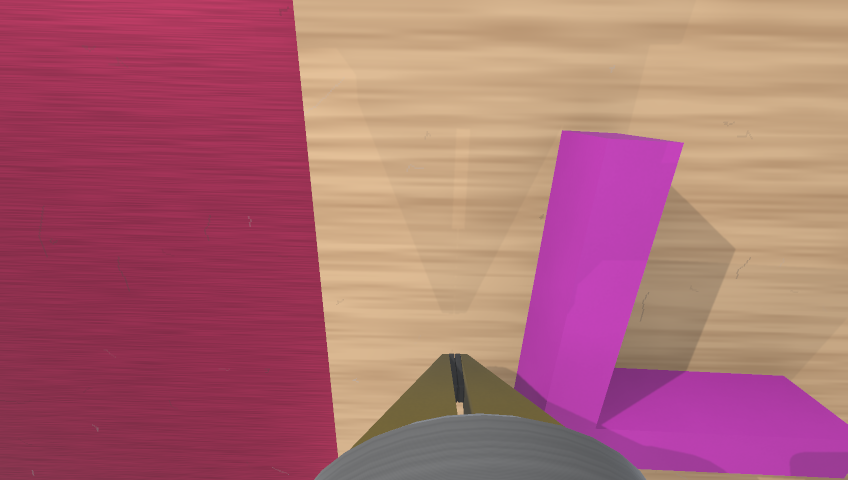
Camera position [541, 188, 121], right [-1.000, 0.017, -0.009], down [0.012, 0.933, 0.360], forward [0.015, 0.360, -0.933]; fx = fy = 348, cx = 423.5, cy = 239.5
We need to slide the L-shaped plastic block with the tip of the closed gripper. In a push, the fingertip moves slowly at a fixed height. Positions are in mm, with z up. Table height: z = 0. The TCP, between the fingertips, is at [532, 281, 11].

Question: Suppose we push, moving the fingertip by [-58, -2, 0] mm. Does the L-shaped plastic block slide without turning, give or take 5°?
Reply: Yes
